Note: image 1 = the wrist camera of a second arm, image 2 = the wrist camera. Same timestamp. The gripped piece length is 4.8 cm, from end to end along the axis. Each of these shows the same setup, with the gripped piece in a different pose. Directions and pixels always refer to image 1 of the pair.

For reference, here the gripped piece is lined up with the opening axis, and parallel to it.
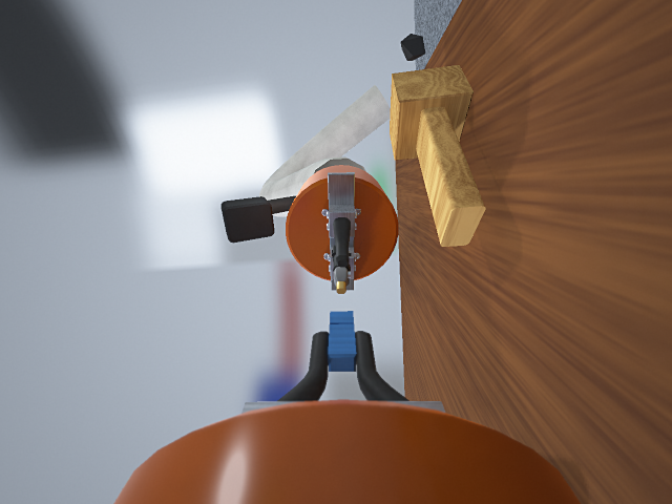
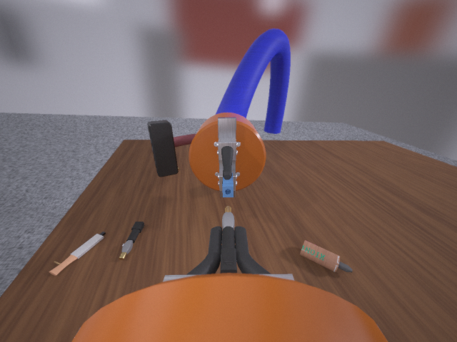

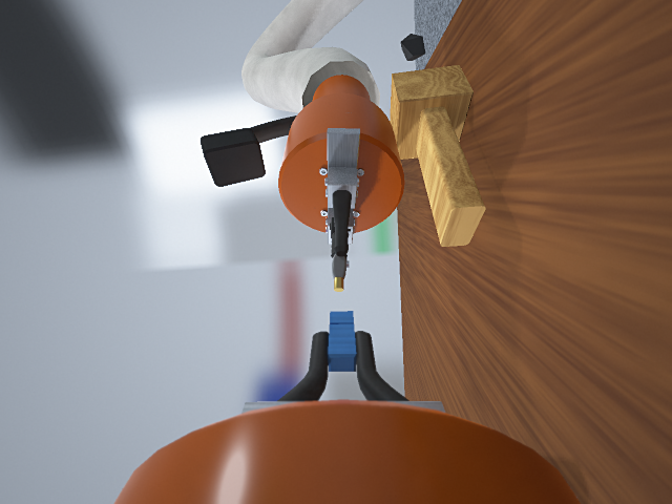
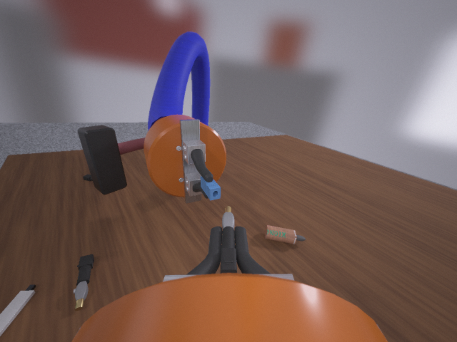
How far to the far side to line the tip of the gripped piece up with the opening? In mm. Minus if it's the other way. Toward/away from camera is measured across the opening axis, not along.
0

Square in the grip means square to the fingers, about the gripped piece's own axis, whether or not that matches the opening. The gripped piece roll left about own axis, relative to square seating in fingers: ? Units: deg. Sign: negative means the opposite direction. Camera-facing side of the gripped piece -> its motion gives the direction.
0

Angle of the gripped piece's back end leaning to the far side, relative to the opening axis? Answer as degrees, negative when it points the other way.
-25

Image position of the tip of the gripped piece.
(338, 289)

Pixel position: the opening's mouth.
(341, 319)

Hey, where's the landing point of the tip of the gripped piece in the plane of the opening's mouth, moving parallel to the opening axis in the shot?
(338, 319)

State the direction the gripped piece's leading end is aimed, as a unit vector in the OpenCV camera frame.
[-0.01, 0.77, -0.64]

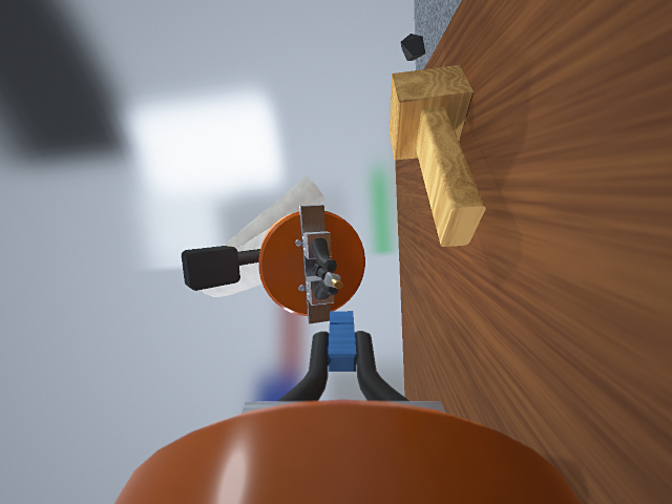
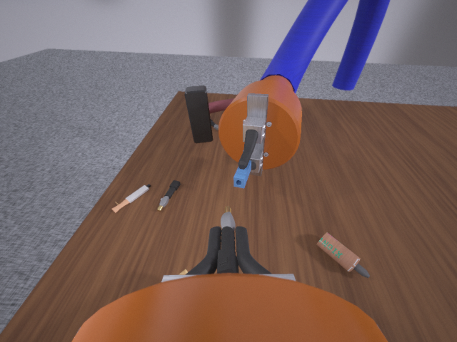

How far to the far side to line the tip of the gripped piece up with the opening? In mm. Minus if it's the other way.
0

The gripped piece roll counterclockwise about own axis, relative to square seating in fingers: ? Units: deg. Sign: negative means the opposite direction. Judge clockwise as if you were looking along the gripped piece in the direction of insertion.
+22

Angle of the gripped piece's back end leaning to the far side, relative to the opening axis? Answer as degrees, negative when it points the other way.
+19

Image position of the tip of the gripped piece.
(338, 285)

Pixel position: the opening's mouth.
(341, 319)

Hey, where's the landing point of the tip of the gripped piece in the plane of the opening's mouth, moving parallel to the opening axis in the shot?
(338, 319)

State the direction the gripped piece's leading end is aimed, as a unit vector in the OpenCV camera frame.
[0.25, 0.10, -0.96]

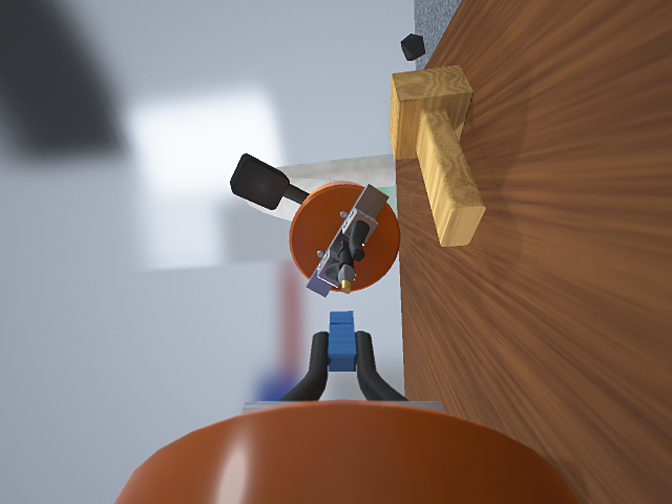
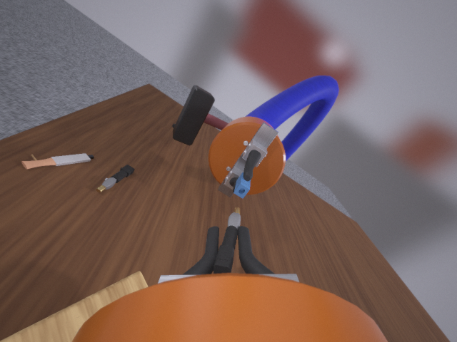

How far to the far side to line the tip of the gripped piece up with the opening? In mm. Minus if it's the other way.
0

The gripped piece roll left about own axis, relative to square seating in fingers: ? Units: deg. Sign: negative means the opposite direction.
+3

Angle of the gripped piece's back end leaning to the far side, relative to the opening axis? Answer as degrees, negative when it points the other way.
-2

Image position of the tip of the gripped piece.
(346, 290)

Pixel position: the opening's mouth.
(341, 319)

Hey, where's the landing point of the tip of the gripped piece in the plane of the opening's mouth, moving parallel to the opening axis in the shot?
(347, 319)

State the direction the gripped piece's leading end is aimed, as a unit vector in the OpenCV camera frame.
[-0.04, 0.46, -0.89]

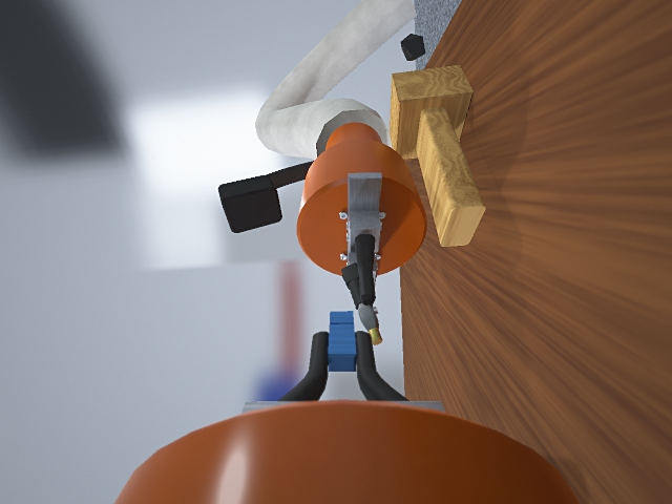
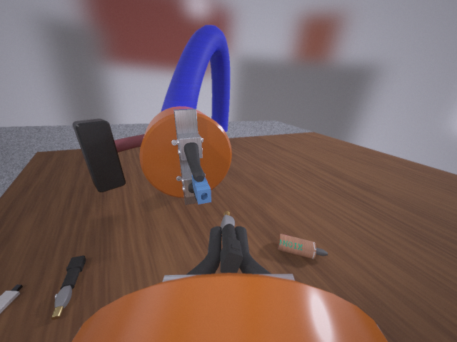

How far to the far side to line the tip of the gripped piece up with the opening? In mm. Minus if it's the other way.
-15

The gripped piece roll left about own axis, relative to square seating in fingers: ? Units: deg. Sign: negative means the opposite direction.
+21

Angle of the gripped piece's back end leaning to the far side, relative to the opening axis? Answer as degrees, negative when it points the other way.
-16

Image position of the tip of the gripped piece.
(377, 342)

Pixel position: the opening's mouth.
(341, 319)

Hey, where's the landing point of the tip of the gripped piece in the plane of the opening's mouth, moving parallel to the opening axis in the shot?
(378, 343)

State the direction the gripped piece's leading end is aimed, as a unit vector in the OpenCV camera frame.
[0.21, 0.62, -0.75]

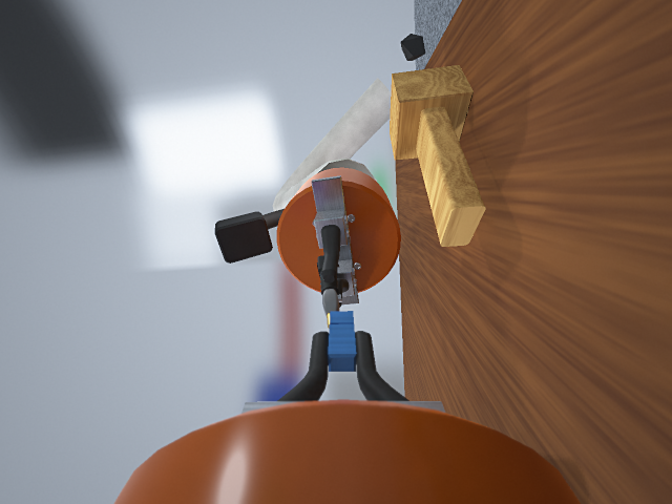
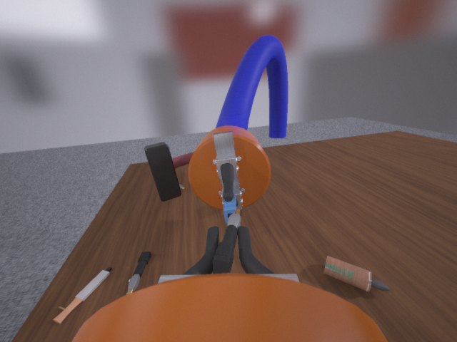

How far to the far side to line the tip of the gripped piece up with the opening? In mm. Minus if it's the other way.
-5

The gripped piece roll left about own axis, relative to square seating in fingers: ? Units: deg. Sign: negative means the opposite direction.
0

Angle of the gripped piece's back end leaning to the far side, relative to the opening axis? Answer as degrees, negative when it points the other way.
-10

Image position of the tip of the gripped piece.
(333, 326)

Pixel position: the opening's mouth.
(341, 319)

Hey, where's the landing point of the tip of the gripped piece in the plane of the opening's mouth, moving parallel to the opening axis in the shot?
(333, 328)

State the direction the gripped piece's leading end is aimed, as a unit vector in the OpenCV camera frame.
[0.08, 0.57, -0.82]
